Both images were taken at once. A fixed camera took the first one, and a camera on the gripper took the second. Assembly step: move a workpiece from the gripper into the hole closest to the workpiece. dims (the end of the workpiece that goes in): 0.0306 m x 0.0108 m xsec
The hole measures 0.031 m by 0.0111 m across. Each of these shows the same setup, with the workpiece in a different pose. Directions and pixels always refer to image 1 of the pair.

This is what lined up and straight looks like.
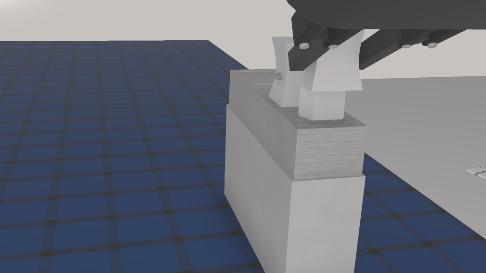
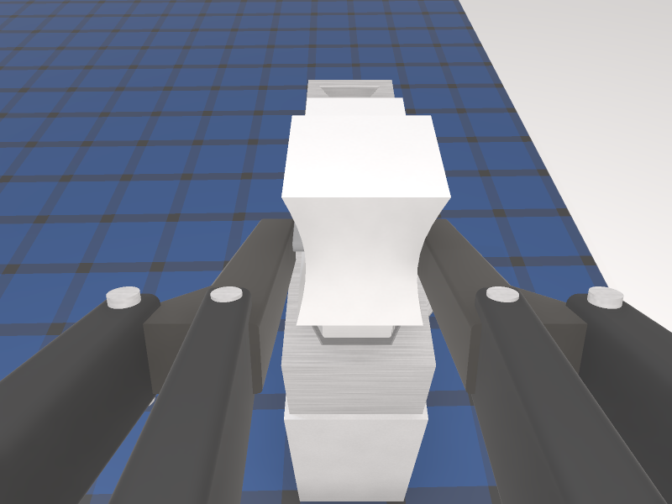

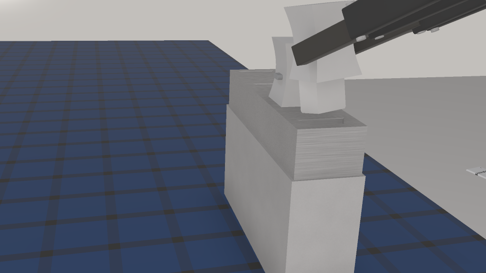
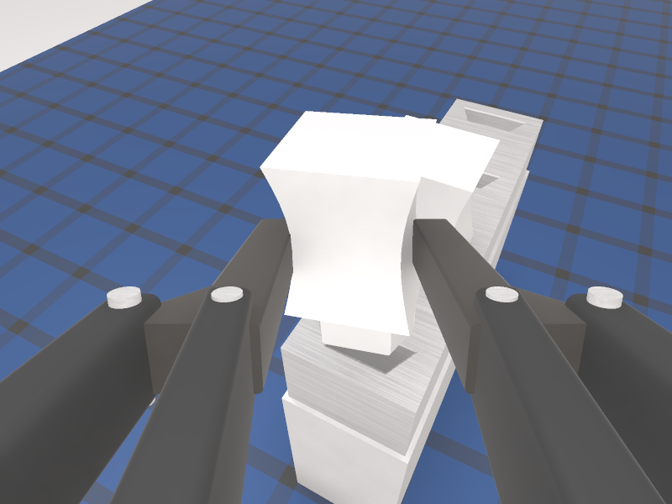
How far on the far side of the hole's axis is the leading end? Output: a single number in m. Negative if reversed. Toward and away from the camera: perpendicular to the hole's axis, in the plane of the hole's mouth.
-0.0022

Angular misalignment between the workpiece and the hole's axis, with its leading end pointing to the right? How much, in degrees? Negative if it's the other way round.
8

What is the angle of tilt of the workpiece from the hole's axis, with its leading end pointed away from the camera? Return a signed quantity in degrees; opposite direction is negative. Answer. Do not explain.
-3
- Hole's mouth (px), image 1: [324, 121]
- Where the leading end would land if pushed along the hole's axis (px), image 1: [325, 122]

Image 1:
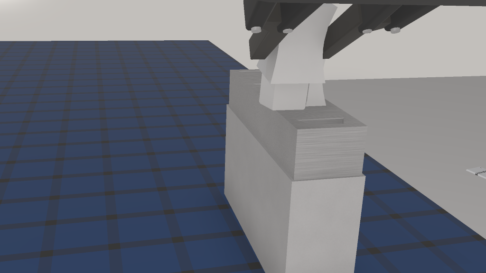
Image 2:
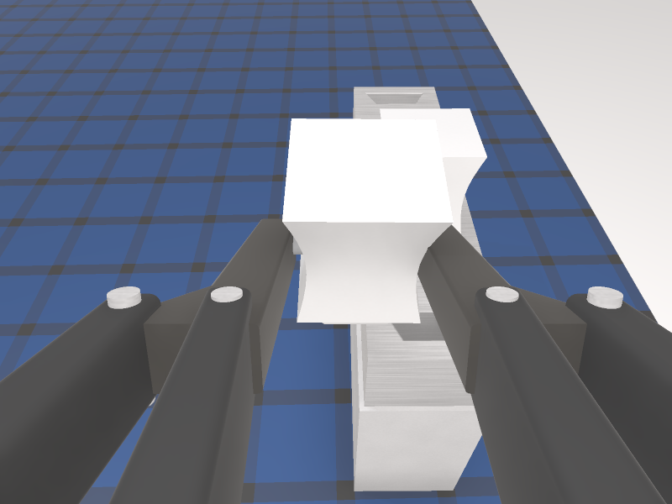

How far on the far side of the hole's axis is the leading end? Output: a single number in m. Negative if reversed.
-0.0111

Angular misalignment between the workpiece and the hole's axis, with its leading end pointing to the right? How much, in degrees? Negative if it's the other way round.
-4

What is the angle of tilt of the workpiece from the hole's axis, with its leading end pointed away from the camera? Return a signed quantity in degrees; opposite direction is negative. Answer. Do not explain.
8
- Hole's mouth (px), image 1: [324, 121]
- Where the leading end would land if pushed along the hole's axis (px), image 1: [284, 123]
